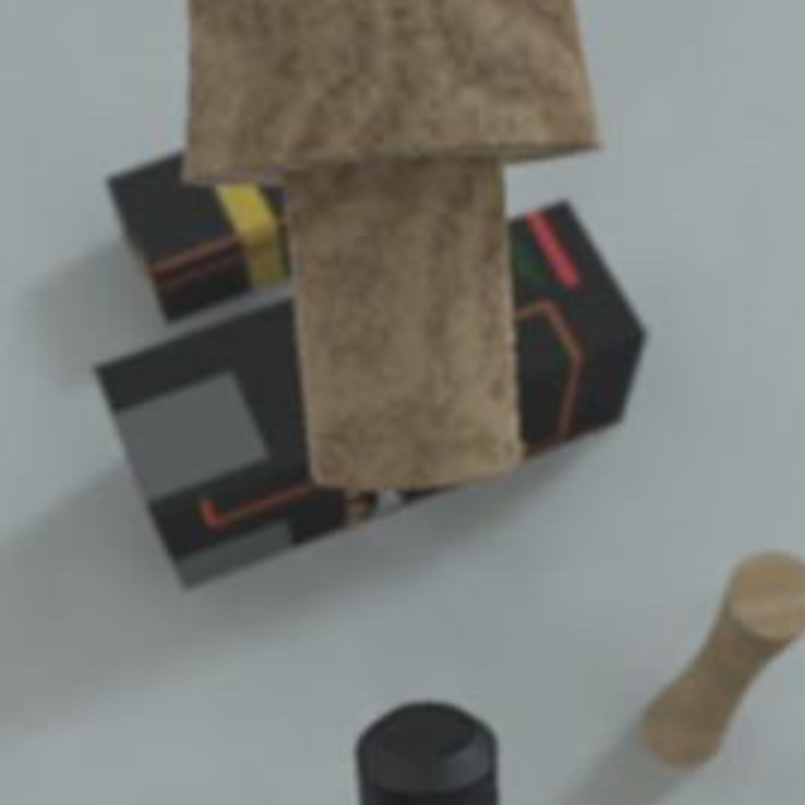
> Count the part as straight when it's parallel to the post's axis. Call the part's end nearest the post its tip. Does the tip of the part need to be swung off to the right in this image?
No.
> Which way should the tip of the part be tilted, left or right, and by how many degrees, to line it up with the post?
Left, 2 degrees
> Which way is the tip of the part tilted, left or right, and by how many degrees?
Right, 2 degrees
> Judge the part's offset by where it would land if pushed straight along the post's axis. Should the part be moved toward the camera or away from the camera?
toward the camera
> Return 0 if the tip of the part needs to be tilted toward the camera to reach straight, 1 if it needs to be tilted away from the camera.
1
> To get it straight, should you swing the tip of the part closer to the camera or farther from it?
farther
